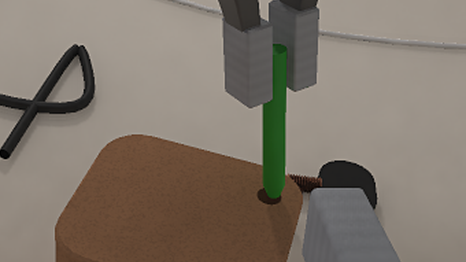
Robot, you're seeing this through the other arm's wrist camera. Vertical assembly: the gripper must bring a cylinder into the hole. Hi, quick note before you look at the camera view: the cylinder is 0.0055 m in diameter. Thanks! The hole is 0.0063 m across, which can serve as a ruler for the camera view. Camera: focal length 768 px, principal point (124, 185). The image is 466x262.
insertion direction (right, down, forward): [-0.05, 0.74, 0.67]
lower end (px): (273, 194)

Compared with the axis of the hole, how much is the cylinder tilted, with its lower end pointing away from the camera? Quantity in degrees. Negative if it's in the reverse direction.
-3.4

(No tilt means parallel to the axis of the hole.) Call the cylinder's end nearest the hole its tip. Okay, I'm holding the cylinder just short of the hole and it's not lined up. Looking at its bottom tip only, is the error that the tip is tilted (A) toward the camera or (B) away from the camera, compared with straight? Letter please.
A
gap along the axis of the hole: 0.5 mm
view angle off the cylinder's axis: 53.3°
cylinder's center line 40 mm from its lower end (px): (274, 50)
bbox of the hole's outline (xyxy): [256, 187, 281, 204]
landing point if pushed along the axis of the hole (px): (273, 195)

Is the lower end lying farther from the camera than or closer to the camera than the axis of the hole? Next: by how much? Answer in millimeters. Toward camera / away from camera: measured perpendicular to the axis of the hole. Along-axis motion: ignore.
farther, 0.5 mm
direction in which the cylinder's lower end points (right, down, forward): [0.11, 0.81, 0.58]
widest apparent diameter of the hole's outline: 25 px
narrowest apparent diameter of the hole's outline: 16 px
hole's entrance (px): (269, 196)

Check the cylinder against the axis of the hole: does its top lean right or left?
left

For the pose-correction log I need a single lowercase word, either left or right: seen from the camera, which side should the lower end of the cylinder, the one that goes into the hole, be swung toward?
left
